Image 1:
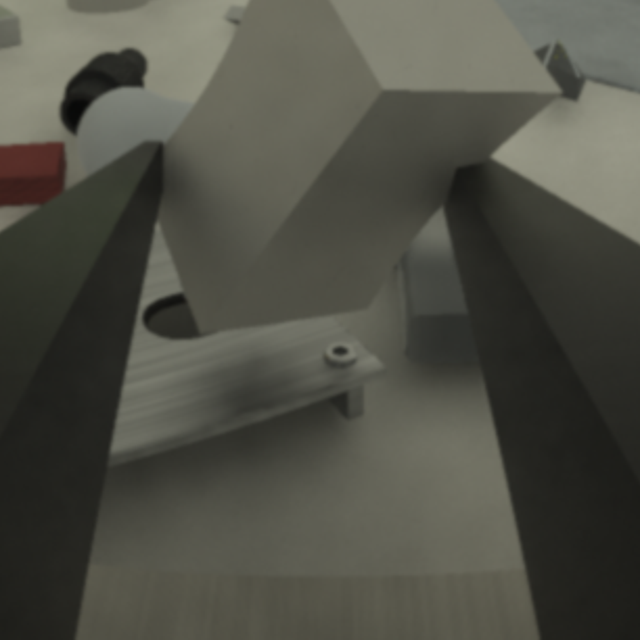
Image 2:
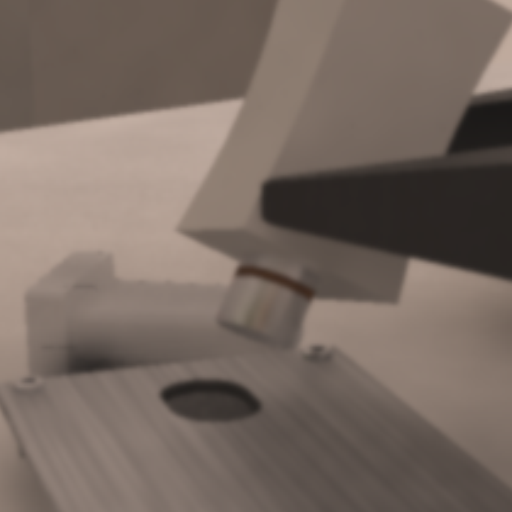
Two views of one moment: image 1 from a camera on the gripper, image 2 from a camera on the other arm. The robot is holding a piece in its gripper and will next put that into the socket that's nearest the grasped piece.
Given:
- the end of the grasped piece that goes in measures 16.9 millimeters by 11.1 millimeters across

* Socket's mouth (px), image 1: (199, 311)
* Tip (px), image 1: (223, 284)
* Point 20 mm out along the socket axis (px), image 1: (192, 213)
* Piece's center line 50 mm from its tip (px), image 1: (373, 78)
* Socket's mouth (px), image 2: (209, 399)
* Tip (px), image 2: (252, 335)
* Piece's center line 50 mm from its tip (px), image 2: (369, 58)
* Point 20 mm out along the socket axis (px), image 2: (207, 282)
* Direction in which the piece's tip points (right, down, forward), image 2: [-0.40, 0.91, -0.08]
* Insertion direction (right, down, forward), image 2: [0.05, 0.96, 0.28]
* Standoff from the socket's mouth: 9.7 mm
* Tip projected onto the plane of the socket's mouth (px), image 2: (253, 391)
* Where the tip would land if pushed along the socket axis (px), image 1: (226, 331)
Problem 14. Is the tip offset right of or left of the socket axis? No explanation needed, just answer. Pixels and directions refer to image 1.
Right
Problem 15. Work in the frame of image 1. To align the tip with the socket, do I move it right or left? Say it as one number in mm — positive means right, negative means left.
-4.4
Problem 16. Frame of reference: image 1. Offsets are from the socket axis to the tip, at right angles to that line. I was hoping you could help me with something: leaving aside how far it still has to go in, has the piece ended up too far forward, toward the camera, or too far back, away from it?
forward
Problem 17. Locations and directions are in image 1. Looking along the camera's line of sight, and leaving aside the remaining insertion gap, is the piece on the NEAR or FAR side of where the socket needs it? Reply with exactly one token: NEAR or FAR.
NEAR
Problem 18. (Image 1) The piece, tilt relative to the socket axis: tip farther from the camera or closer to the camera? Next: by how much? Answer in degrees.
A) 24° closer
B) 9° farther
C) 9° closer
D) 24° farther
D
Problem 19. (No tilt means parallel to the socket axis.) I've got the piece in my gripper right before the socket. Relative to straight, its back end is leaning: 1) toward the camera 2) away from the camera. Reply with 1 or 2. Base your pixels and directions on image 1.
1
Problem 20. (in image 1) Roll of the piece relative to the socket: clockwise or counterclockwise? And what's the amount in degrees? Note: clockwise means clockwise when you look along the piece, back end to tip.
Counterclockwise, 2°
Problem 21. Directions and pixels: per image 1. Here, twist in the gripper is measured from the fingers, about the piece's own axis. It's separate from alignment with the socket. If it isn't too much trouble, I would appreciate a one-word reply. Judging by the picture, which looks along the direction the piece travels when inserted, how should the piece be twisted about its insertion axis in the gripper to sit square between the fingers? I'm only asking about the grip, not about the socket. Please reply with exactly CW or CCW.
CW
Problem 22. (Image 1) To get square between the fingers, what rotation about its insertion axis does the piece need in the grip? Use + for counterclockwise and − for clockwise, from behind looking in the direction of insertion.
-25°
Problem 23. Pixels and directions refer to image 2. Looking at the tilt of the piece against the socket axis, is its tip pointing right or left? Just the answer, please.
Left
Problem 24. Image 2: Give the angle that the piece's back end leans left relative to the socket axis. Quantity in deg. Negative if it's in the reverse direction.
-24
